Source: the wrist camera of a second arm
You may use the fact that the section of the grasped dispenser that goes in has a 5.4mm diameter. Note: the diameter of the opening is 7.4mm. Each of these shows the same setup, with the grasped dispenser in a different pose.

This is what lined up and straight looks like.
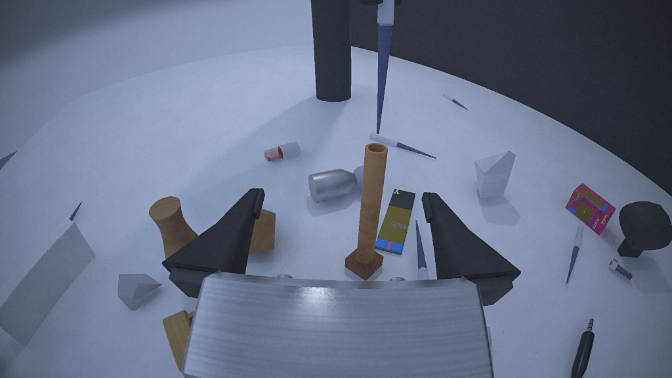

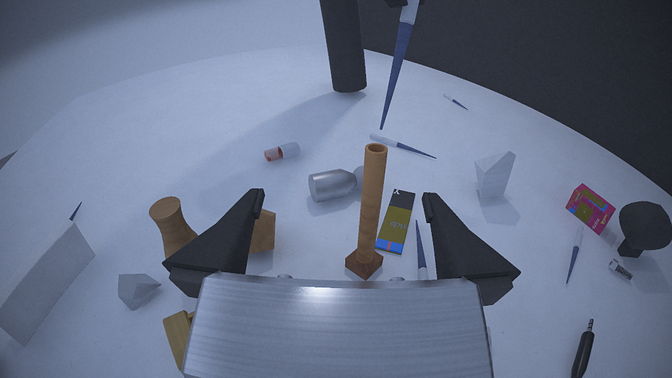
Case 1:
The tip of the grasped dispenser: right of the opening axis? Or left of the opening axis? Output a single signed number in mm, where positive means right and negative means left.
1.1
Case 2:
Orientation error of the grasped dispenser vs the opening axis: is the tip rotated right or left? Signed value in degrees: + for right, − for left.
-9
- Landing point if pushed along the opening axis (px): (378, 151)
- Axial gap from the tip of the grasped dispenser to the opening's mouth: 10.2 mm

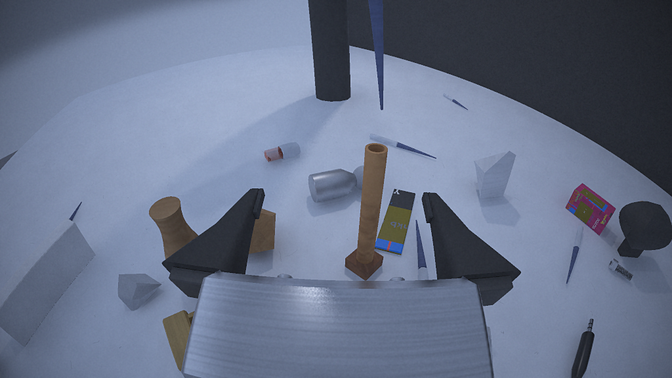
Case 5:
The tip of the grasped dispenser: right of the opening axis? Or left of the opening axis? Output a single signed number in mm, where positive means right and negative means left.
0.8
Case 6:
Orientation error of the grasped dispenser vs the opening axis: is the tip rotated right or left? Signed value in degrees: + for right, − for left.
6
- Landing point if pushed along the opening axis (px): (378, 147)
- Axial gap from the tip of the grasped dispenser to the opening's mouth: 17.3 mm

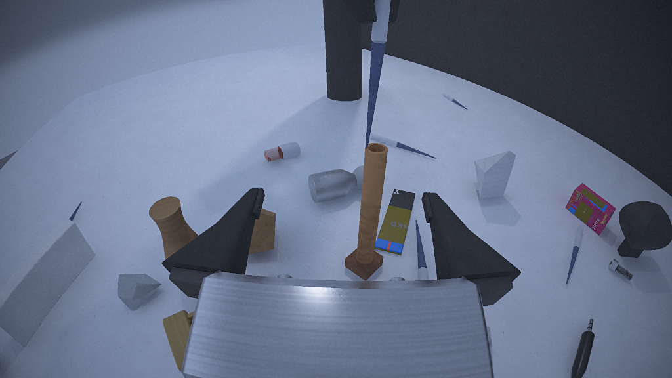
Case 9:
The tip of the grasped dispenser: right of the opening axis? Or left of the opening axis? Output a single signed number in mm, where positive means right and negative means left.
-4.3
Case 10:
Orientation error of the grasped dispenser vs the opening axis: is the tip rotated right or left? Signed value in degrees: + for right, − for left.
-3
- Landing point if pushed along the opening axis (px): (366, 148)
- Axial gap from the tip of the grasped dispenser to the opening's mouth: 0.2 mm

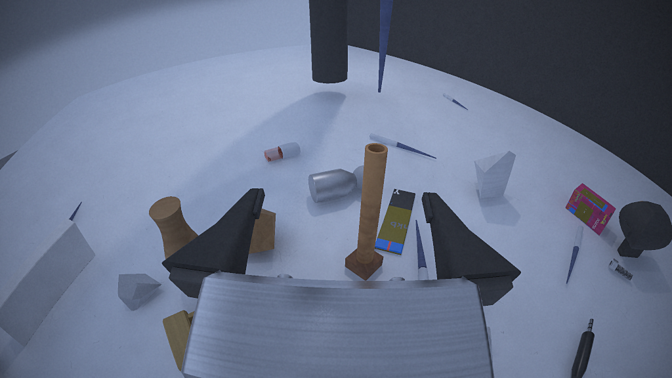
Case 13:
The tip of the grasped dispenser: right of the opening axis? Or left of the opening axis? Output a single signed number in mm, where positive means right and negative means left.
-0.7
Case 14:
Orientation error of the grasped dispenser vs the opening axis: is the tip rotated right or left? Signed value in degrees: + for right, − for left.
-1
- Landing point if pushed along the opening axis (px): (375, 144)
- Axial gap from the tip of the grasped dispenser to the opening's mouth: 24.2 mm

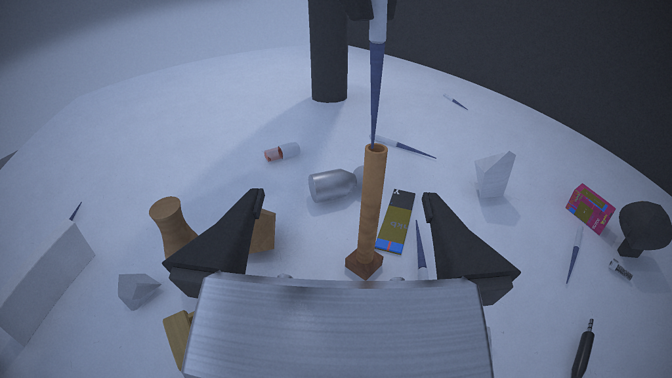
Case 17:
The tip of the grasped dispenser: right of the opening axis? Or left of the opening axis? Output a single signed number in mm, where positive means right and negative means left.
-1.8
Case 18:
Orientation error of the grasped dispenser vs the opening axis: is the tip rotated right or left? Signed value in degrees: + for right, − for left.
1
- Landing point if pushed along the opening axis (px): (372, 150)
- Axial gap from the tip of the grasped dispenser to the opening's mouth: 1.2 mm

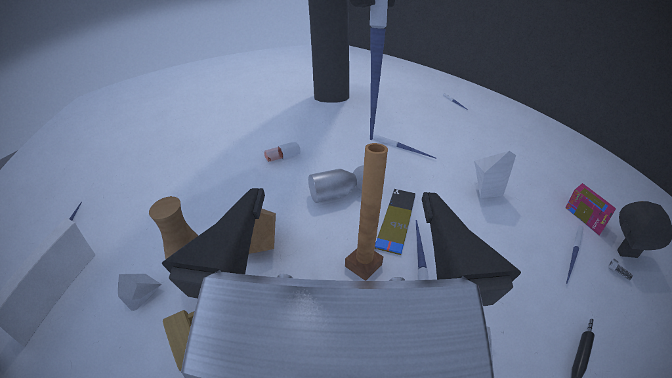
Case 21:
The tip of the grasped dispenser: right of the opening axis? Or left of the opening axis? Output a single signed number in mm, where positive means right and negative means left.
-2.5
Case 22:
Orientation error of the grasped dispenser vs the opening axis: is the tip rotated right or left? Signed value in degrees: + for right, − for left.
0
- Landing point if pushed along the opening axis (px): (370, 152)
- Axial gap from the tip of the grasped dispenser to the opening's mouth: 6.2 mm

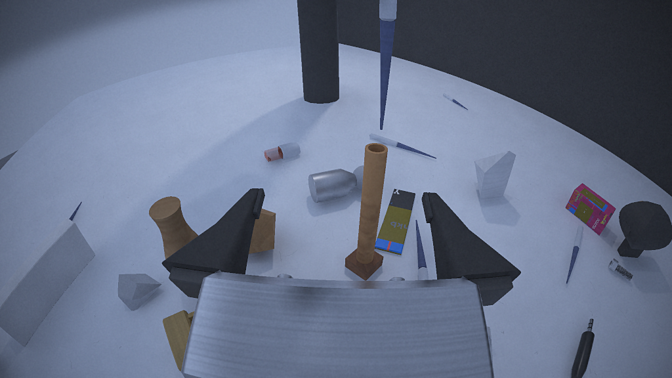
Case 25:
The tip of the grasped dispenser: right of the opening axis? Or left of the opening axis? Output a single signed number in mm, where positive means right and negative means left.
1.3
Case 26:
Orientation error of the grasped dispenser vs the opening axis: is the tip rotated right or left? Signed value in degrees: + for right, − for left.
1
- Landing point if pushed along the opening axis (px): (379, 149)
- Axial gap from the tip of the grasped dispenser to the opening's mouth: 9.5 mm
